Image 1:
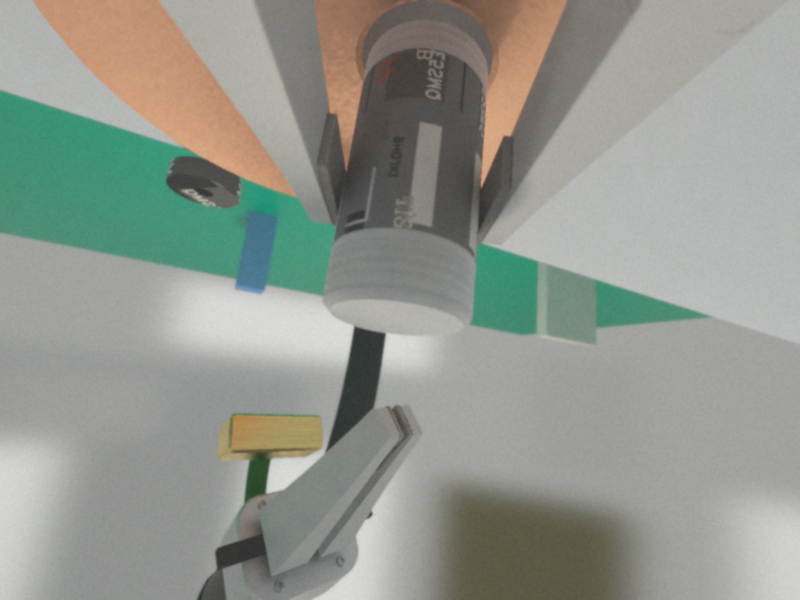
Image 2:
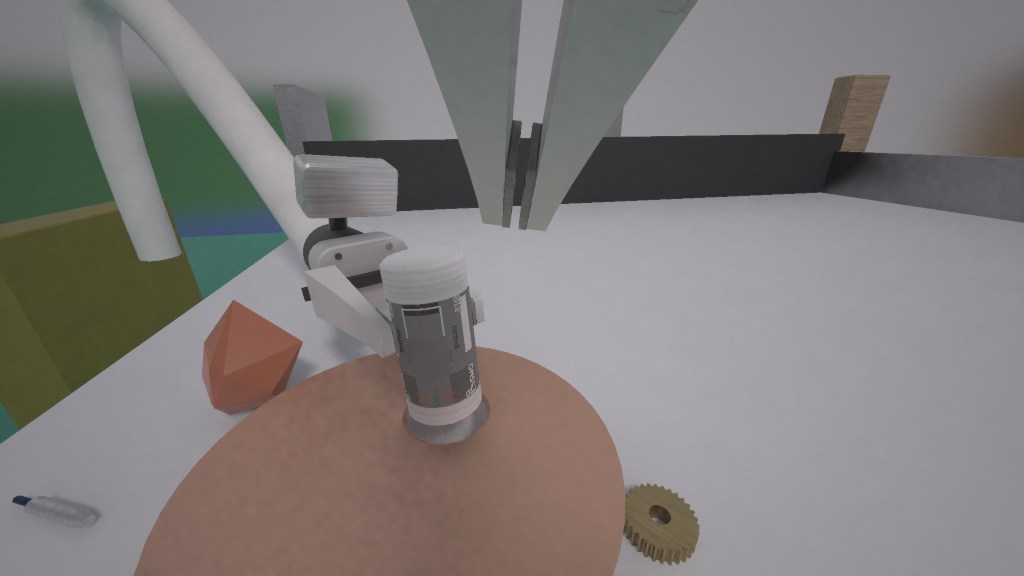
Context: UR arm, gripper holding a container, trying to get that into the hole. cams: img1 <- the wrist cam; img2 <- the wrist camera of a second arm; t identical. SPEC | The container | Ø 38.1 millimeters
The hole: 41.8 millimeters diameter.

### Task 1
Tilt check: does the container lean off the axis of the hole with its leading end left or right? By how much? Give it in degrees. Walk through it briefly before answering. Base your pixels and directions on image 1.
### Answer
Leading end at (426, 75)
50 mm back along its center line: (409, 214)
If it were straight, that would be at (412, 220)
The difference has a component of 4.0 px left
At about 3.53 px/mm, that's 4.0 / 3.53 = 1.1 mm
Its rear end leans asin(1.1 / 50) = 1° that way, so its leading end points right
Answer: right, 1 degree

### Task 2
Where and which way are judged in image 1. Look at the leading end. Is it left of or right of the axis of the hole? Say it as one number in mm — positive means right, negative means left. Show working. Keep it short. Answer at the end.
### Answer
Leading end at (426, 75), hole at (426, 67)
Gap along the axis ≈ 4.1 mm
Pushed straight in, it lands at (427, 64)
Its miss has a component of 1.4 px right
Scale that way ≈ 3.11 px/mm
Offset = 1.4 / 3.11 = 0.5 mm
Answer: +0.5

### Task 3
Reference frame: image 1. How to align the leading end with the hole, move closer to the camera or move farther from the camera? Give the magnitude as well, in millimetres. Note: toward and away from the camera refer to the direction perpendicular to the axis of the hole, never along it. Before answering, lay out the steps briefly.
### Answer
Image 1: leading end at (426, 75), hole at (426, 67)
Image 2: leading end at (446, 403), hole at (447, 411)
Let g be the gap along the axis, d the offset away from image 1's camera, and s the offset to the right in image 1
s ≈ 0.4 mm
In image 1 it looks 2.0 mm out along the axis: 0.72 g + 0.7 d = 2.0
In image 2 it looks 4.0 mm out along the axis: 0.76 g - 0.59 d + 0.27 s = 4.0
Solving: g = 4.1 mm, d = -1.3 mm
Answer: farther, 1.3 mm

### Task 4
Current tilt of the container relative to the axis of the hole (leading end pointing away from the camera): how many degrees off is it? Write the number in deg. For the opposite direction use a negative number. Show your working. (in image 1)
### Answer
If it were straight, the container would be seen about 47° from end-on
It's seen about 42° from end-on
Its rear end leans 47 - 42 = 5° closer to the camera, so its leading end points farther from the camera
Answer: +5

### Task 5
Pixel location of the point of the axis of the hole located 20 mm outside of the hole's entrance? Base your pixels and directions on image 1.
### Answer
(420, 121)

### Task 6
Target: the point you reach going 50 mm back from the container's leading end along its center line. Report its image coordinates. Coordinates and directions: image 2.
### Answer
(432, 317)

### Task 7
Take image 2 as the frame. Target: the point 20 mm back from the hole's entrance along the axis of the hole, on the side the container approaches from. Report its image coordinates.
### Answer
(444, 380)

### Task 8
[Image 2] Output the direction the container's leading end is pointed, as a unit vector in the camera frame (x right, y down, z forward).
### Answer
[0.08, 0.93, 0.35]

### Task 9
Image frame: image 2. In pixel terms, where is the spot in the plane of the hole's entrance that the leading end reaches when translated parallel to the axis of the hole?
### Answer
(446, 409)
